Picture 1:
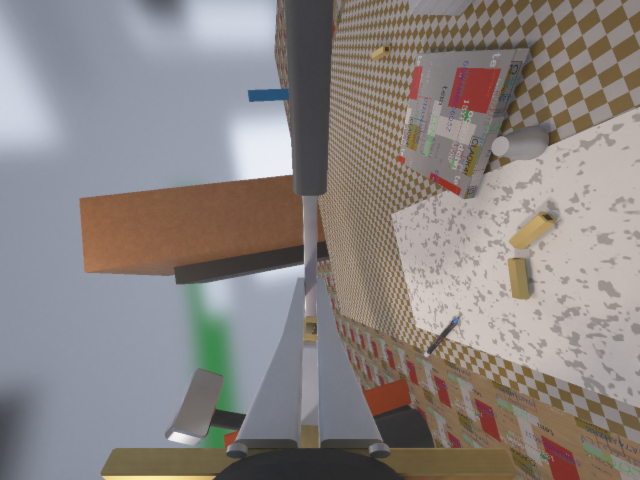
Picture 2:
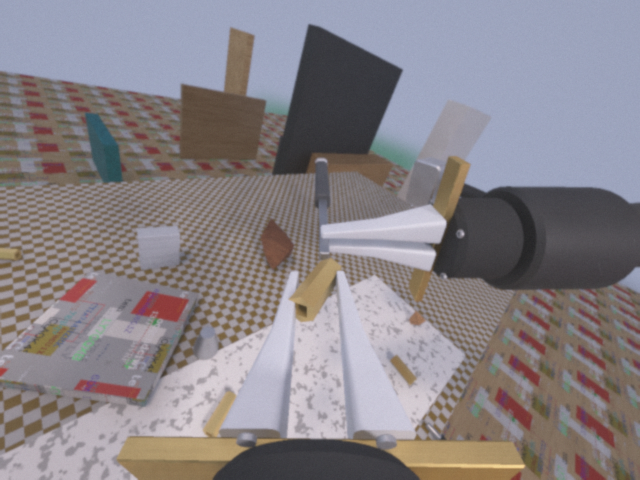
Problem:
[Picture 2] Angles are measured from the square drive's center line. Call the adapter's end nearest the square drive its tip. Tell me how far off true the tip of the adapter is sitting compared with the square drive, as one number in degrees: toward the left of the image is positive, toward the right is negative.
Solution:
-23°

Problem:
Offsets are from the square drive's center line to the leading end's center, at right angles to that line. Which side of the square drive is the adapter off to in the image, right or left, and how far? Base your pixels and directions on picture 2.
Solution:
Right, 3.4 mm

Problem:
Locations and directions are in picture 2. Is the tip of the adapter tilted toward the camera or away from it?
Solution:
away
